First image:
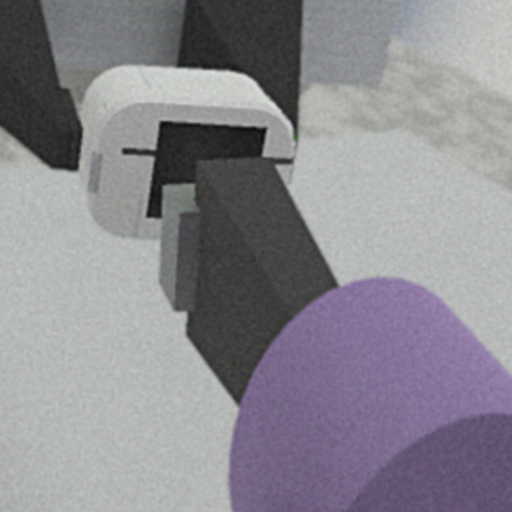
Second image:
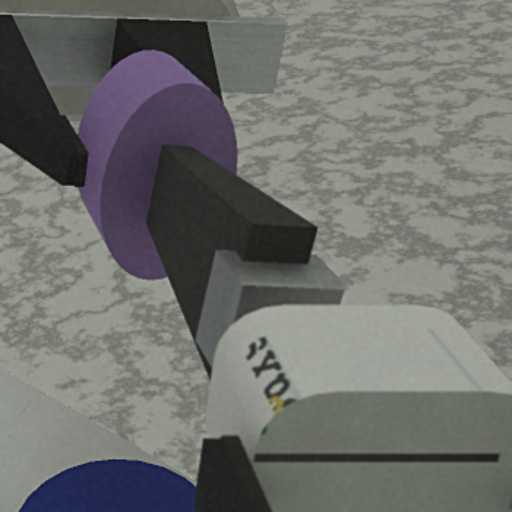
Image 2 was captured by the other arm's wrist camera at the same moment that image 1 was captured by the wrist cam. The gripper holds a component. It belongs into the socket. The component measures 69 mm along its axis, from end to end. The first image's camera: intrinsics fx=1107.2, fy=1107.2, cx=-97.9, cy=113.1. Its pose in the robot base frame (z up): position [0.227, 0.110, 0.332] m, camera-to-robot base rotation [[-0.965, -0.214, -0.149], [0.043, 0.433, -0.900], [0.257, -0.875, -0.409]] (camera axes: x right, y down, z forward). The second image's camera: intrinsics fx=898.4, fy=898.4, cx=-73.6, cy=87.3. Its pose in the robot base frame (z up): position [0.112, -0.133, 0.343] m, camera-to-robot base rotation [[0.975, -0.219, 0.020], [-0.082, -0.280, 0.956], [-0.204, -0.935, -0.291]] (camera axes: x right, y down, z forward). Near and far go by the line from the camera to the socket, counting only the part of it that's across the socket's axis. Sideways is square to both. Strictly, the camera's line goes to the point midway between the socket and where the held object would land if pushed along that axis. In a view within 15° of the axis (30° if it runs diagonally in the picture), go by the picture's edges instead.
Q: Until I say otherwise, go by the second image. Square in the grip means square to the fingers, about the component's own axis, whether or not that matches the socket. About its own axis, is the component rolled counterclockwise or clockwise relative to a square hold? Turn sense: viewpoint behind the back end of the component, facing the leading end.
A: Counterclockwise
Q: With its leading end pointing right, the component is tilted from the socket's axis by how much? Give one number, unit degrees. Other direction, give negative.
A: 5
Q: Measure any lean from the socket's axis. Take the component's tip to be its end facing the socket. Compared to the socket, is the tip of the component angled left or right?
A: Right.
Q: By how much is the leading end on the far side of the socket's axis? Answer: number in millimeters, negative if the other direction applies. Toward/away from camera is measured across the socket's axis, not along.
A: 3.3
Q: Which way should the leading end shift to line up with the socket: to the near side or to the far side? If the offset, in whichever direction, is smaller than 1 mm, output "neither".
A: Near side
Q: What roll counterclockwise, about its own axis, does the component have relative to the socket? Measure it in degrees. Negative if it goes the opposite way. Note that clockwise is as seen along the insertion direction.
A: 6
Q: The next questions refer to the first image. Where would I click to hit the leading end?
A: (213, 228)
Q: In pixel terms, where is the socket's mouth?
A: (205, 173)
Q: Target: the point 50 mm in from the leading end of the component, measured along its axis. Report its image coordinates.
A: (361, 461)
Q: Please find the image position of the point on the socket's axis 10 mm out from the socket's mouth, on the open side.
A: (220, 200)
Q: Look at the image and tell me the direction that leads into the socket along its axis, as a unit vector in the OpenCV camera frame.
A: [0.03, -0.34, 0.94]
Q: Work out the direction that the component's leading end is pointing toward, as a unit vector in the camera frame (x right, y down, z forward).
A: [-0.04, -0.38, 0.92]
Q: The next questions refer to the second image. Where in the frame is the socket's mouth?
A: (313, 379)
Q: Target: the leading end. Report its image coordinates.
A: (282, 333)
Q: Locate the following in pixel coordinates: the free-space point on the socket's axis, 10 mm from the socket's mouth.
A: (284, 330)
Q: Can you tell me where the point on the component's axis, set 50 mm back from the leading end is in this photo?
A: (165, 181)
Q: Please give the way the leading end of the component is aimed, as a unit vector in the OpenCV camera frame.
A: [0.08, 0.33, -0.94]
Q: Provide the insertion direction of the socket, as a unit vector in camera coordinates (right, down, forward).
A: [0.00, 0.37, -0.93]
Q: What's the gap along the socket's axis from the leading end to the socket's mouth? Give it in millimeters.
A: 13.4 mm
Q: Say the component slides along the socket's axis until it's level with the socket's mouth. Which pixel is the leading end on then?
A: (320, 398)
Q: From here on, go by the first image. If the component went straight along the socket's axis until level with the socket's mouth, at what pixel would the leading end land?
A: (193, 190)
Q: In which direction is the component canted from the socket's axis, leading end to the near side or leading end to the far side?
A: Near side
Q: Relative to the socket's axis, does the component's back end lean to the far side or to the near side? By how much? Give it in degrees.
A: Far side, 5 degrees
